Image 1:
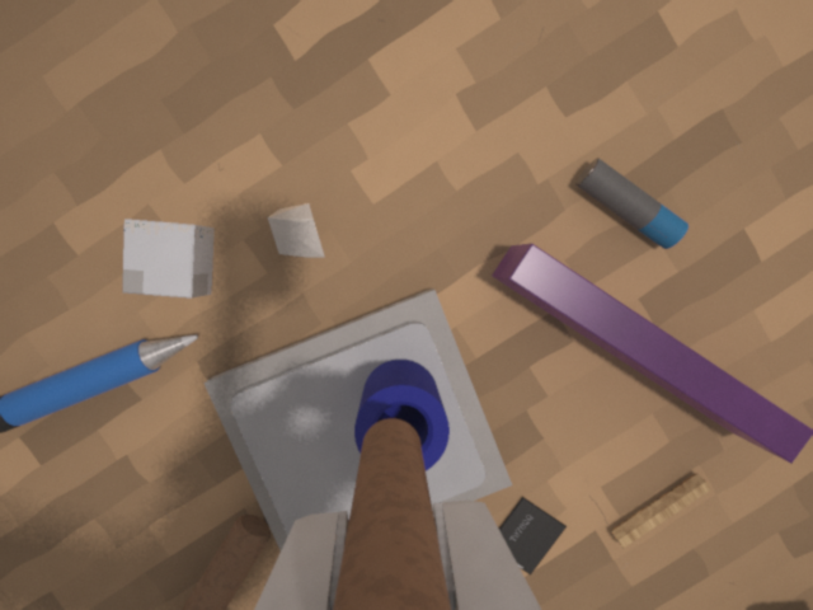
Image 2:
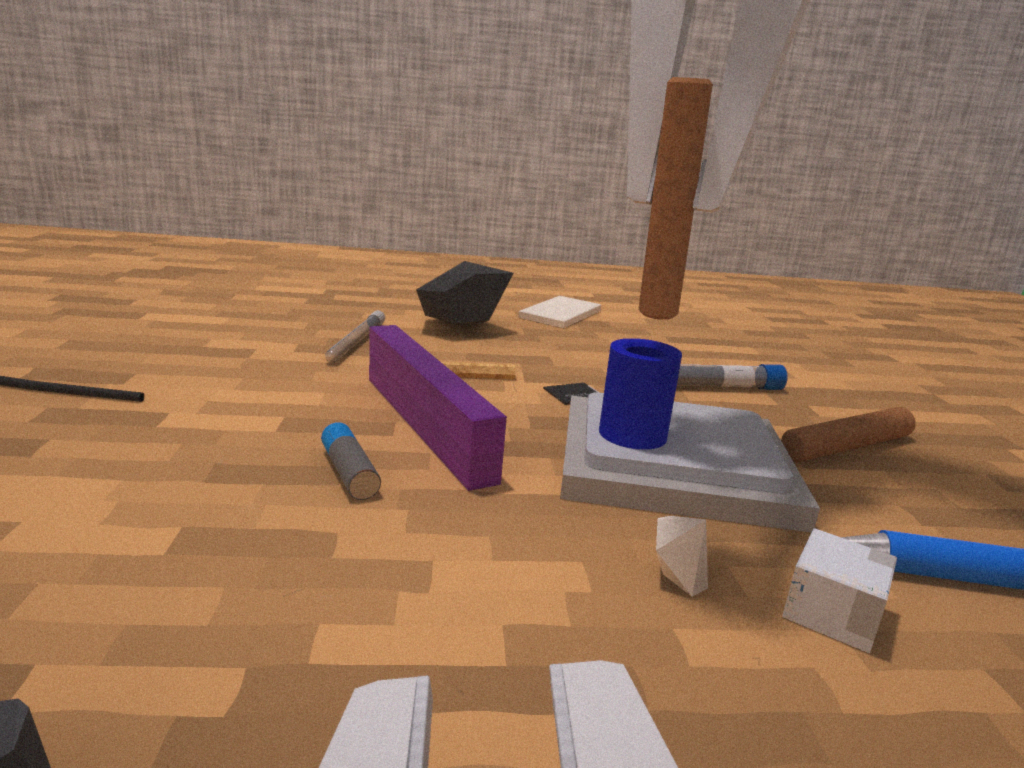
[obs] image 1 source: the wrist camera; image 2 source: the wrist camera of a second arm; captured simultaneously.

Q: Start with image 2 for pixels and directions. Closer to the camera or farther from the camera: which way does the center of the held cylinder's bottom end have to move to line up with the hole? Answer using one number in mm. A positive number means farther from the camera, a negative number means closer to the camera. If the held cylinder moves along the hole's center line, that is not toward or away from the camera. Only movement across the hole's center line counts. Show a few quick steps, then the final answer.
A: Image 2: leading end at (657, 314), hole at (646, 349)
Image 1: leading end at (391, 445), hole at (402, 431)
Let g be the gap along the axis, d the offset away from image 2's camera, and s the offset to the right in image 2
s ≈ 2.7 mm
In image 2 it looks 15.8 mm out along the axis: 0.96 g + 0.29 d = 15.8
In image 1 it looks 3.9 mm out along the axis: 0.35 g + 0.91 d + 0.22 s = 3.9
Solving: g = 17.4 mm, d = -3.1 mm
Answer: 3.1
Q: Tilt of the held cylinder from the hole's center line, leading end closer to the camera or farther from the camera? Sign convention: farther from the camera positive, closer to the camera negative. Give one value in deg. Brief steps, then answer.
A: If it were straight, the held cylinder would be seen about 76° from end-on
It's seen about 73° from end-on
Its back end leans 76 - 73 = 3° closer to the camera, so its leading end points farther from the camera
Answer: 3
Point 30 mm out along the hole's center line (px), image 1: (403, 470)
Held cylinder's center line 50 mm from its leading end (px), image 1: (391, 529)
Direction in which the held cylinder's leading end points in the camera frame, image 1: [-0.03, -0.04, 1.00]
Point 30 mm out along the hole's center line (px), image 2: (656, 284)
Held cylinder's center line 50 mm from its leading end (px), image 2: (673, 199)
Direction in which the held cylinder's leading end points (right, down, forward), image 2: [-0.05, 0.92, 0.39]
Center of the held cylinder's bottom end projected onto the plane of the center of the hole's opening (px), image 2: (651, 351)
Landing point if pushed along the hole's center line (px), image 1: (391, 425)
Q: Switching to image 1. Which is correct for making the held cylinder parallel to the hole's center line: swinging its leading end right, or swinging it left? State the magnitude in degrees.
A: 0 degrees
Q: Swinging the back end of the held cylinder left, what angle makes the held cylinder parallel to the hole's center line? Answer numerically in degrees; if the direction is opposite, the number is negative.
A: 0
